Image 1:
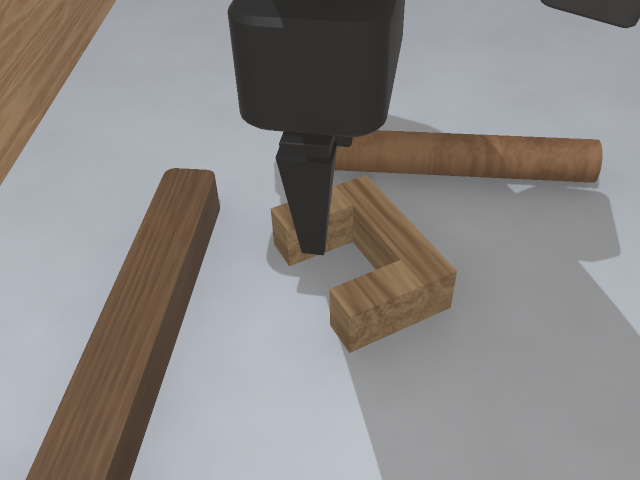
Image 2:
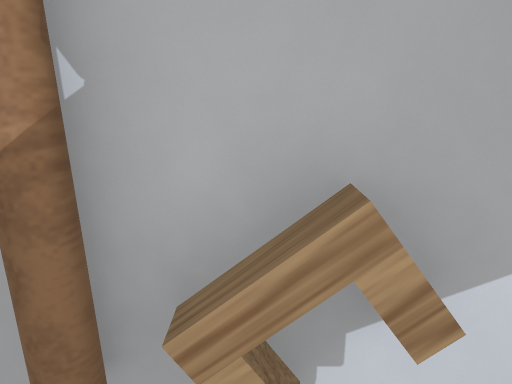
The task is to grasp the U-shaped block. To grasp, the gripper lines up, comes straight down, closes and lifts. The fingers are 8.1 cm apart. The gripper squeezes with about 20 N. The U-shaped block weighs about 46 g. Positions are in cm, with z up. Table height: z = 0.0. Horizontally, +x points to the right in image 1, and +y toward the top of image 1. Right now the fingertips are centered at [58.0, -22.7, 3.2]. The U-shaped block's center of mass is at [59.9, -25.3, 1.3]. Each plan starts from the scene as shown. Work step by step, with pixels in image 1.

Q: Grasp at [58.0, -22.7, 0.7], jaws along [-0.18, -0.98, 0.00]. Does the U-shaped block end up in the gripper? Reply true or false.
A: Open fingertips: [315, 283] and [341, 181]
Their height above the table: 0.7 cm
Way in: clear.
The fingers overlap it by 1.8 cm from their tips.
Width at the pads: 3.3 cm
Once gripped, the pads press on it head-on.
Weight: about 46 g
Center of mass: [367, 253], 3.3 cm horizontally from the middle of where it's gripped
The pads can hold that.
Answer: true

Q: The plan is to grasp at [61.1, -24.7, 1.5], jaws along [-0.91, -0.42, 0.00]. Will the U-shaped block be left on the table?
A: Open fingertips: [318, 267] and [459, 219]
Their height above the table: 1.5 cm
Way in: clear.
The fingers overlap it by 1.1 cm from their tips.
Width at the pads: 1.8 cm
Once gripped, the pads press on it head-on.
Weight: about 46 g
Center of mass: [367, 253], 1.4 cm horizontally from the middle of where it's gripped
The pads can hold that.
Answer: No

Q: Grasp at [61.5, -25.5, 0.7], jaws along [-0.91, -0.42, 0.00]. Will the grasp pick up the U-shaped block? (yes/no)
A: Open fingertips: [326, 291] and [466, 240]
Their height above the table: 0.7 cm
Way in: clear.
The fingers overlap it by 1.9 cm from their tips.
Width at the pads: 1.8 cm
Once gripped, the pads press on it head-on.
Weight: about 46 g
Center of mass: [367, 253], 1.7 cm horizontally from the middle of where it's gripped
The pads can hold that.
Answer: yes

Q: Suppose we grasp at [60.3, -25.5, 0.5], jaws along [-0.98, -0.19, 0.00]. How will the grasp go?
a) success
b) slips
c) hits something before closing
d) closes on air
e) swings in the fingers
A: Open fingertips: [296, 279] and [451, 255]
Their height above the table: 0.5 cm
Way in: clear.
The fingers overlap it by 2.1 cm from their tips.
Width at the pads: 2.1 cm
Once gripped, the pads press on it about 10° from head-on.
Weight: about 46 g
Center of mass: [367, 253], 1.6 cm horizontally from the middle of where it's gripped
The pads can hold that.
Answer: a

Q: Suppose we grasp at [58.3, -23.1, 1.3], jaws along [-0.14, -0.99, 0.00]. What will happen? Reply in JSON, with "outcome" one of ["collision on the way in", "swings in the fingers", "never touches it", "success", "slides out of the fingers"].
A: Open fingertips: [324, 280] and [343, 176]
Their height above the table: 1.3 cm
Way in: clear.
The fingers overlap it by 1.3 cm from their tips.
They meet a corner or a slope.
That's too steep for friction to hold.
Answer: {"outcome": "slides out of the fingers"}
